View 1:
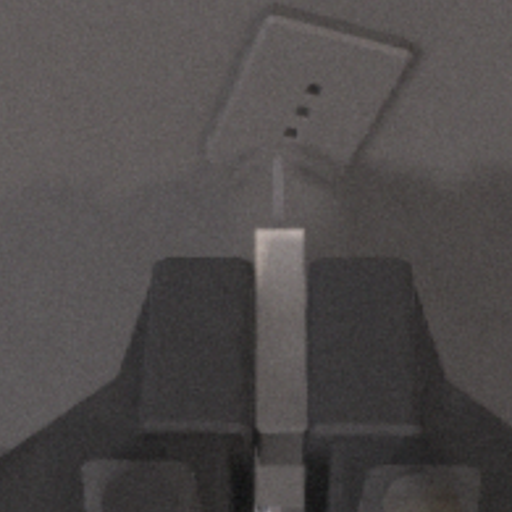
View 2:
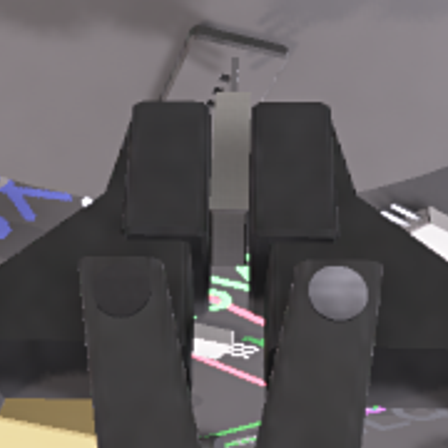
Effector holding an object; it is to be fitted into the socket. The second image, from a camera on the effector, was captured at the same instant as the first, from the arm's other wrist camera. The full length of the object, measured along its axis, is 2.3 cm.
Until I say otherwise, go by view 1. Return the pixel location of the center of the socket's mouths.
[303, 113]
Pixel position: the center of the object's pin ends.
[277, 176]
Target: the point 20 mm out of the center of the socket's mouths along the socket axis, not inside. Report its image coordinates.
[302, 328]
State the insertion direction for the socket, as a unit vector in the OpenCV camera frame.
[0.04, -0.84, 0.55]
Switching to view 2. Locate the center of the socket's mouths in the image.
[218, 91]
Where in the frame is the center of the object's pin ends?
[235, 76]
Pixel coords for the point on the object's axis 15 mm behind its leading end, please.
[230, 175]
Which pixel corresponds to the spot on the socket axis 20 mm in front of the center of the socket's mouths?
[216, 239]
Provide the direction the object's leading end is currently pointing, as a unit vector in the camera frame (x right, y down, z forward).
[0.07, -0.72, 0.69]
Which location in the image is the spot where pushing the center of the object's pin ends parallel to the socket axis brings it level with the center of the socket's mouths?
[235, 62]
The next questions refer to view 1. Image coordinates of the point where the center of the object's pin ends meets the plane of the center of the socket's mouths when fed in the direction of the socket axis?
[278, 157]
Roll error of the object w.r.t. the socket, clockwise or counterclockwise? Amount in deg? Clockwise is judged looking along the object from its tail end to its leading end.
19° counterclockwise
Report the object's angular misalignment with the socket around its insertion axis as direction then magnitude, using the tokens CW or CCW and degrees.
CCW 19
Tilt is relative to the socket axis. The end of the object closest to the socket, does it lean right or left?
It leans left.
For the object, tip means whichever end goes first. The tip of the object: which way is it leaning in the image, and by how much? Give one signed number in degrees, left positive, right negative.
2°
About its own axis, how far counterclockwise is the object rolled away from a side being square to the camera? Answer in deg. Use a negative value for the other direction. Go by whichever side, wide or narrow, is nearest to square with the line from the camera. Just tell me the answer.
-1
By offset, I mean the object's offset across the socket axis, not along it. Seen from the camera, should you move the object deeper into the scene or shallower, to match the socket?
Shallower
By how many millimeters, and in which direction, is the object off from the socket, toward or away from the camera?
5.1 mm away from the camera
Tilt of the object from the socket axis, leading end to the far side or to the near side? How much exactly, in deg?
9° to the near side
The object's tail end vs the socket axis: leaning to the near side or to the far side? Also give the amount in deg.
9° to the far side
